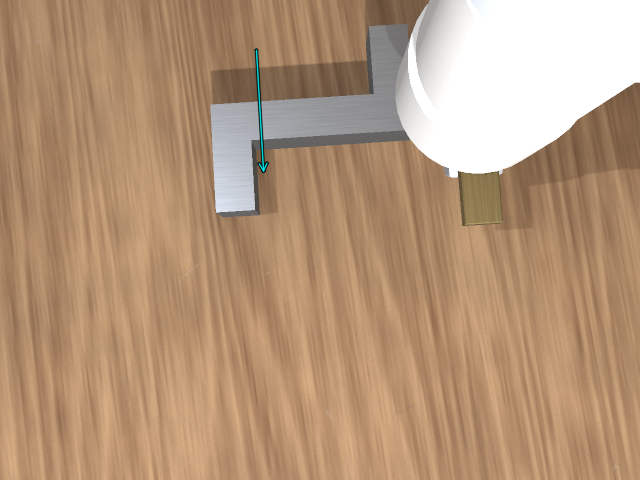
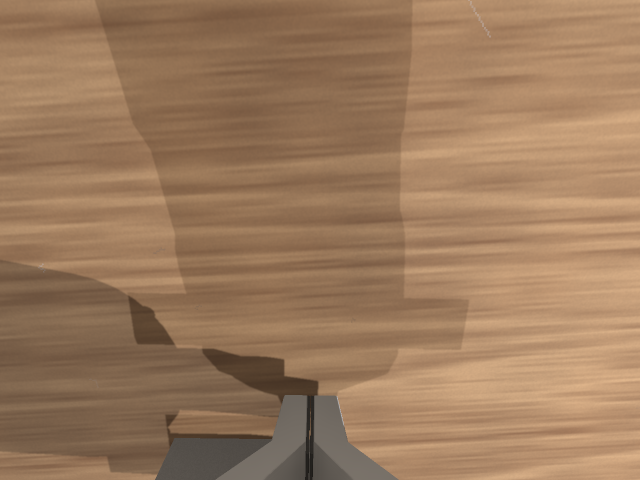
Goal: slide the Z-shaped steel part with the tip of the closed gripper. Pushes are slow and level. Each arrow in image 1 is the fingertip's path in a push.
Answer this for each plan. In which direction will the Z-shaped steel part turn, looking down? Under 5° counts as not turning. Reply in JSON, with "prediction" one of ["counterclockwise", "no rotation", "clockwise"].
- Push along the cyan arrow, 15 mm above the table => {"prediction": "counterclockwise"}
